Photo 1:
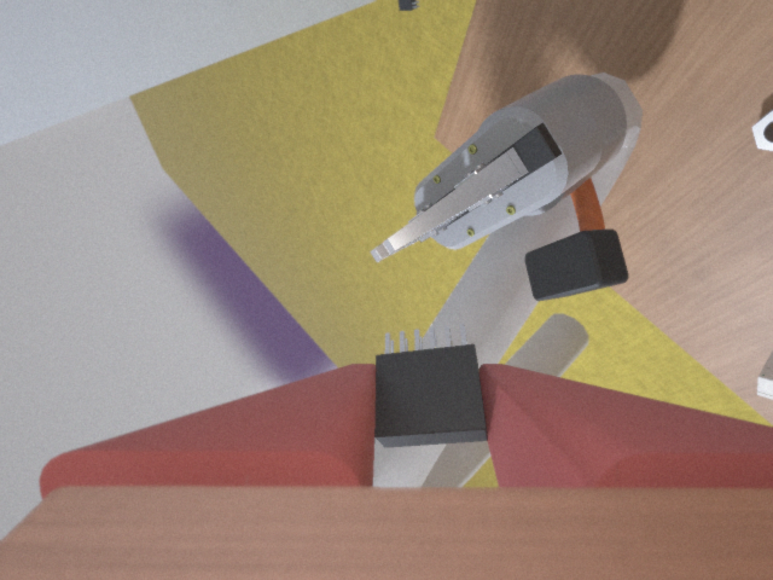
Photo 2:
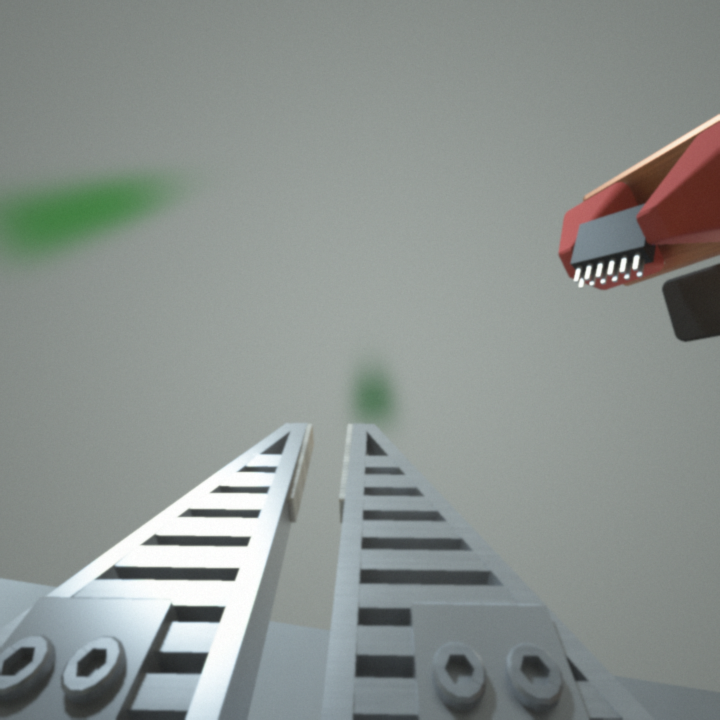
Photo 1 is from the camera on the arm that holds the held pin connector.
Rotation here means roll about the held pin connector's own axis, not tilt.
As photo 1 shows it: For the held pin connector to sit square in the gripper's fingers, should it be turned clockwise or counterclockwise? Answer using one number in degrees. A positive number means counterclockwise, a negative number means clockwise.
-14

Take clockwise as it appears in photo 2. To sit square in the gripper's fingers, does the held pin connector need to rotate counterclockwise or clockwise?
Counterclockwise

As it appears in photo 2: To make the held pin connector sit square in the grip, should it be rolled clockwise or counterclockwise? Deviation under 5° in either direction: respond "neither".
Counterclockwise

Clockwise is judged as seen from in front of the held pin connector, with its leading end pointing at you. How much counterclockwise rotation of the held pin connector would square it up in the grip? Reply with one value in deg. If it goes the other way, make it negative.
14
